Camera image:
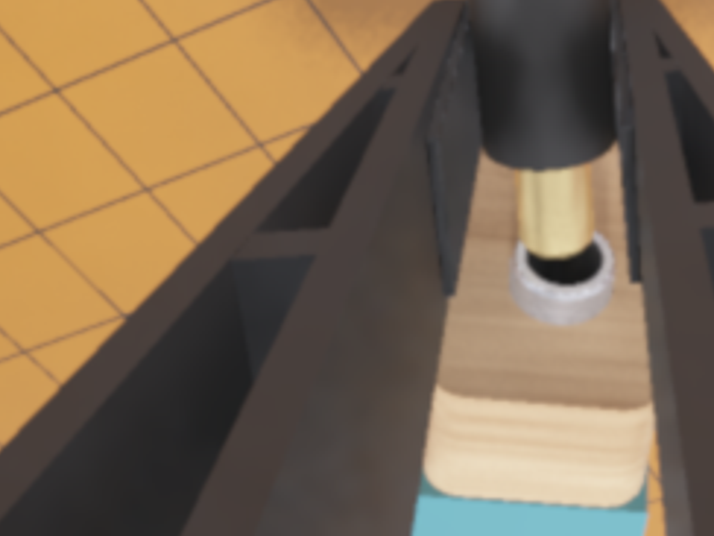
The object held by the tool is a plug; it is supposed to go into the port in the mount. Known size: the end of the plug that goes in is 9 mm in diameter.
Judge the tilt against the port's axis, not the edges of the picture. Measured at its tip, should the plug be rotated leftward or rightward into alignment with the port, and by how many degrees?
Leftward, 10°
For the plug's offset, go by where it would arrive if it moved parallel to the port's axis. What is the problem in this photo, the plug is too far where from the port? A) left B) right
A
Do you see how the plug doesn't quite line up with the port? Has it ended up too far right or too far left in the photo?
It's ended up too far left.
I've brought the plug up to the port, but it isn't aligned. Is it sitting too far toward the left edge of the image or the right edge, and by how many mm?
The left edge, 1.0 mm
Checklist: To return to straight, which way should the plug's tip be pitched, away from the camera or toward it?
The tip should be pitched 13° away from the camera.
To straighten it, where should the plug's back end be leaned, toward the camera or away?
It should be leaned toward the camera.
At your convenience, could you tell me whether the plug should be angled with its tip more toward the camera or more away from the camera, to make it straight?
Away
